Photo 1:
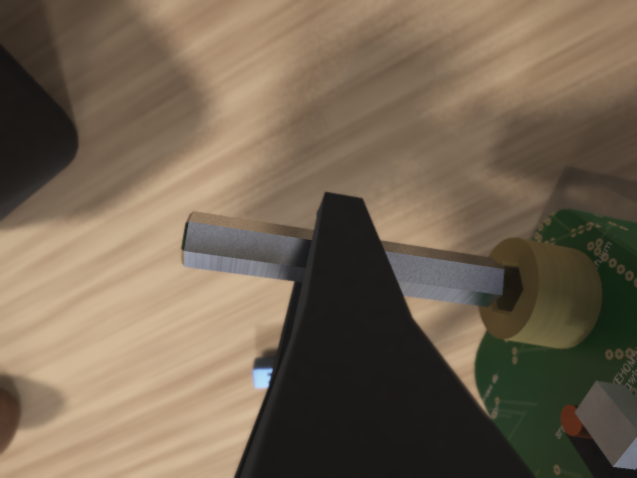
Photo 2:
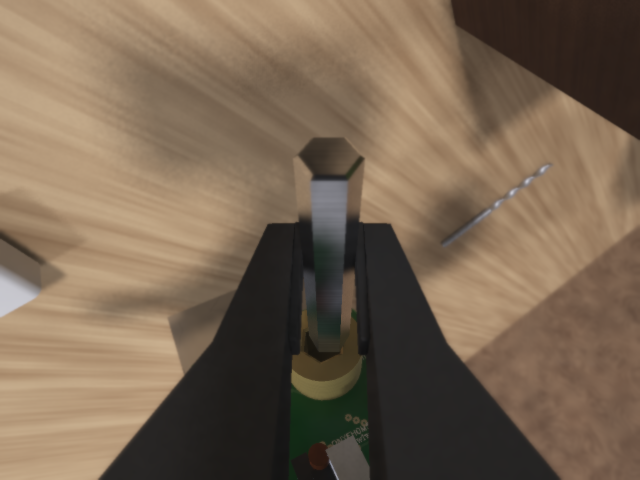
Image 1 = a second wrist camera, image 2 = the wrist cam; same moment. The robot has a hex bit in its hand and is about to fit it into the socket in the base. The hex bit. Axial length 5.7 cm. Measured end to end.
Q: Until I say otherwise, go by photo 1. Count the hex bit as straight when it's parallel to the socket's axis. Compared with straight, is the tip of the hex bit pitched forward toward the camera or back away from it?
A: The tip is pitched back away from the camera.
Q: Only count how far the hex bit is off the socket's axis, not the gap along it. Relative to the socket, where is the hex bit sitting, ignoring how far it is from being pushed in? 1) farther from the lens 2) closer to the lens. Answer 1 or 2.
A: 2
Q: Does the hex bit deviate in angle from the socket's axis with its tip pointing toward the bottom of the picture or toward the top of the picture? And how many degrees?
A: 1.9 deg up
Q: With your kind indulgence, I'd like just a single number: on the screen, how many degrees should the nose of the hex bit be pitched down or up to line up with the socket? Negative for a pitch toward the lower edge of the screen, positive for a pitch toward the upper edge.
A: -1.9°
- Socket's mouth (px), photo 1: (504, 287)
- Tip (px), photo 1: (492, 282)
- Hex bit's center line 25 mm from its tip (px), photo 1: (368, 264)
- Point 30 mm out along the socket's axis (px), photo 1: (358, 261)
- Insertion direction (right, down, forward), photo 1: [0.97, 0.18, 0.13]
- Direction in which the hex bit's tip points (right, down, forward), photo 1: [0.97, 0.15, 0.18]
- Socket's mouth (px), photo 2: (322, 341)
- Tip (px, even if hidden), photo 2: (329, 336)
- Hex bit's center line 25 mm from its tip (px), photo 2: (329, 282)
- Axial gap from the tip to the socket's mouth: 4 mm
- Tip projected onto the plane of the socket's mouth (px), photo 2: (329, 343)
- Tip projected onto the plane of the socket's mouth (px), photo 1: (510, 285)
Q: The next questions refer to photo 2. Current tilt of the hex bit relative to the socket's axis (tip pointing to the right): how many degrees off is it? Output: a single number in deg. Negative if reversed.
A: -0.9
